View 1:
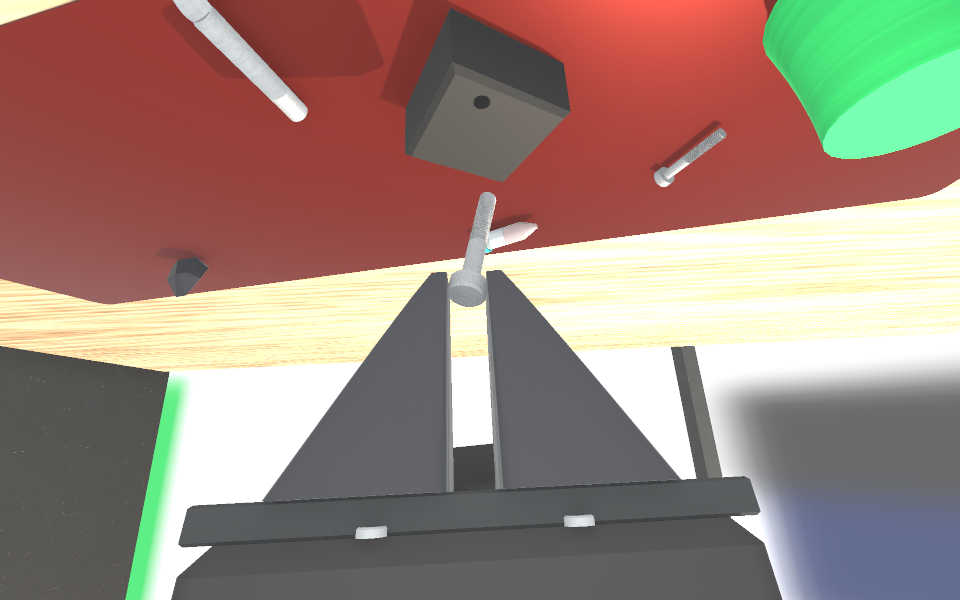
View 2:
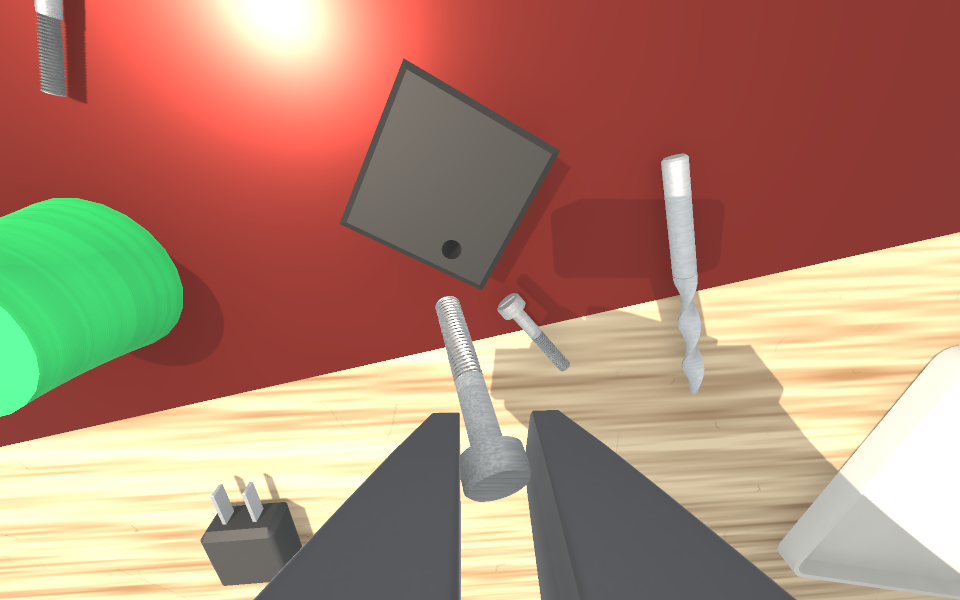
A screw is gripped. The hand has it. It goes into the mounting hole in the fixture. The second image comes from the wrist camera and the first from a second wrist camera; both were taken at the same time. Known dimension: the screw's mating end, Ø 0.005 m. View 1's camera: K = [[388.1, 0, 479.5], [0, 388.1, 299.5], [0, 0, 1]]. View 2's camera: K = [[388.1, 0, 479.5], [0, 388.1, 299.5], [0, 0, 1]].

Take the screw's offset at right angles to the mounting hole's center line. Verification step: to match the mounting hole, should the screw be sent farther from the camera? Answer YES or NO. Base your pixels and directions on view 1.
YES
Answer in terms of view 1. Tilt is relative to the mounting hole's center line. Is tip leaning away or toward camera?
away
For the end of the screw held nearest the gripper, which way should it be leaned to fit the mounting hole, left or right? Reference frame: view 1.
right
